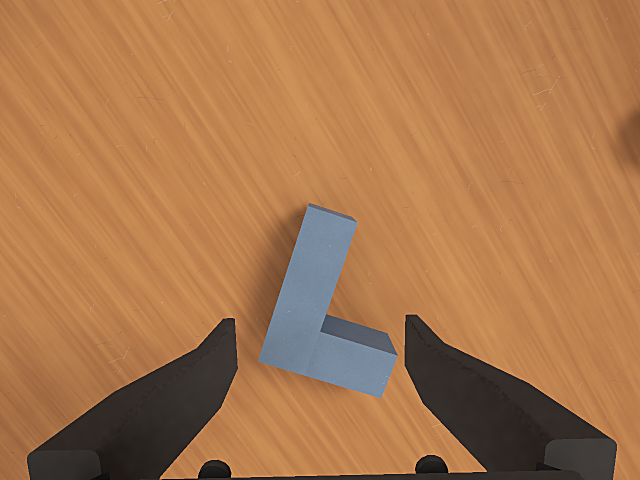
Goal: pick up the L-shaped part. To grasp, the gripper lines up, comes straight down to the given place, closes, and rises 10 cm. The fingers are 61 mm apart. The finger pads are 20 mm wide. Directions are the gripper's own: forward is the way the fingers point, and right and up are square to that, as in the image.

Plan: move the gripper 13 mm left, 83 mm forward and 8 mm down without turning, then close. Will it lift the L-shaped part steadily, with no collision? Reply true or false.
true

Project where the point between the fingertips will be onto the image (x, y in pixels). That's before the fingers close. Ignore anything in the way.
[297, 293]

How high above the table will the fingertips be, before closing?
9 mm

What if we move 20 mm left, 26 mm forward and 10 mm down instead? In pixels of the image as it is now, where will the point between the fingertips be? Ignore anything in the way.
[275, 338]

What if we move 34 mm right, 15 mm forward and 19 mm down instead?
[402, 368]

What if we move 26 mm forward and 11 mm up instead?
[319, 292]

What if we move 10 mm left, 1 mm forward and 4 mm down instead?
[292, 353]
